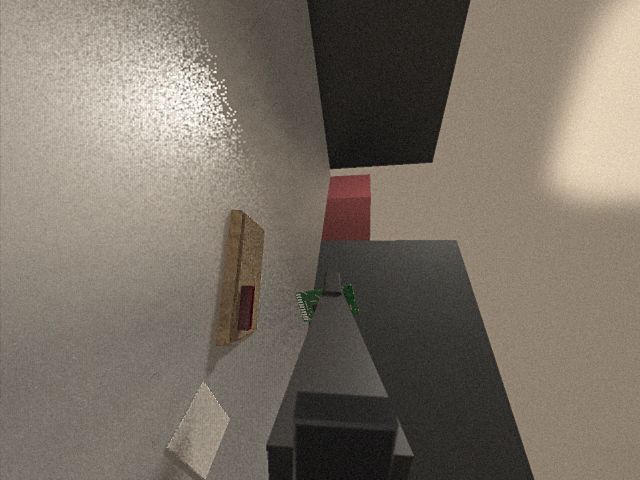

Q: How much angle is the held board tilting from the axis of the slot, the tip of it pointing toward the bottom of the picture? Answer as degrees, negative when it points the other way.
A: 9

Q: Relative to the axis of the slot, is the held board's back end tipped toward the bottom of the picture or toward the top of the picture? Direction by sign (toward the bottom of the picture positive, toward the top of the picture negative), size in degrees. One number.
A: -9

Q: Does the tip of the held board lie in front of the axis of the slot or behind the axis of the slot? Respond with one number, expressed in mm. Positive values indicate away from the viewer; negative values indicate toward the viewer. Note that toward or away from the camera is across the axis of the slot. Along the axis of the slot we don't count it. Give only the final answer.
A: 16

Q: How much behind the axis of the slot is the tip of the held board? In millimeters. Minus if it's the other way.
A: 16

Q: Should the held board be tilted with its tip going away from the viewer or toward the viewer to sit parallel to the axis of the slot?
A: Toward

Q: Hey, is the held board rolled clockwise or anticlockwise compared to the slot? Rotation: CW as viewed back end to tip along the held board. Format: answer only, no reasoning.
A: Anticlockwise
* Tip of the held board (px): (299, 307)
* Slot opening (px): (251, 307)
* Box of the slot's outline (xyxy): [249, 288, 254, 327]
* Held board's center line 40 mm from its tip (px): (354, 299)
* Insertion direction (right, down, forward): [-1.00, -0.02, 0.06]
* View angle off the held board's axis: 68°
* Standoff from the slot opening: 30 mm
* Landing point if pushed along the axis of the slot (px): (259, 306)
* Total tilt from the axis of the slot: 17°
